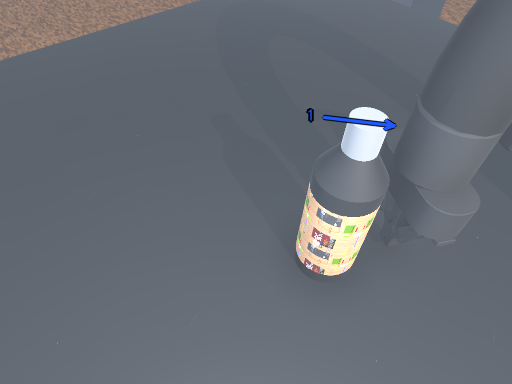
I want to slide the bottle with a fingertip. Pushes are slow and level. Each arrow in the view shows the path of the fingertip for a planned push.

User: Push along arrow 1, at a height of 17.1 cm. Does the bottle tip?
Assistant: Yes

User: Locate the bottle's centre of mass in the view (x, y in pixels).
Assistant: (337, 213)
